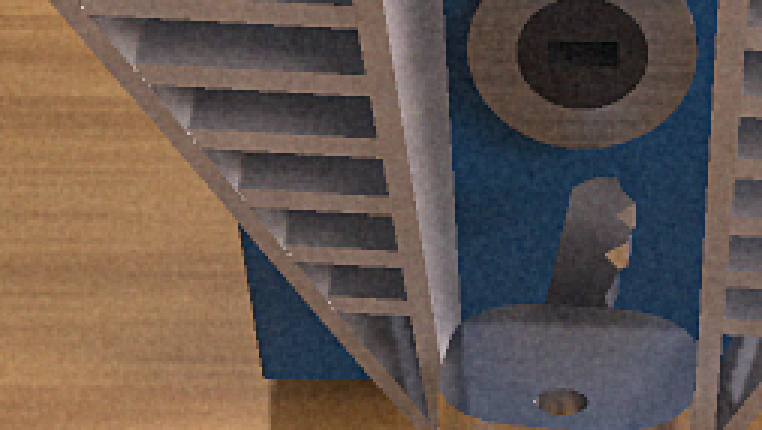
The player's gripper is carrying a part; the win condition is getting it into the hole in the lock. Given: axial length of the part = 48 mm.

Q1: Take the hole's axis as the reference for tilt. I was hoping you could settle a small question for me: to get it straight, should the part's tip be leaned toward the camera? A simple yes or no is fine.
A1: Yes
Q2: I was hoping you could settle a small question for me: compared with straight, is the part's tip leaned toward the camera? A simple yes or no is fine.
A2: No
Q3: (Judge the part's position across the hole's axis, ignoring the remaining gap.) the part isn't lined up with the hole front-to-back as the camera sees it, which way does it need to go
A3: forward, toward the camera
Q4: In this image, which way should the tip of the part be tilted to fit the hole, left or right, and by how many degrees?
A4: Left, 4 degrees
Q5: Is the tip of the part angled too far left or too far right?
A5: Too far right
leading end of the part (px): (607, 188)
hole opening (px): (582, 54)
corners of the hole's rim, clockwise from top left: (545, 40), (618, 41), (618, 68), (546, 67)
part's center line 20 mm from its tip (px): (589, 281)
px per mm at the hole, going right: 10.9
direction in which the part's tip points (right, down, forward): [0.07, -0.50, 0.86]
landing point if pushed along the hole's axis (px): (608, 166)
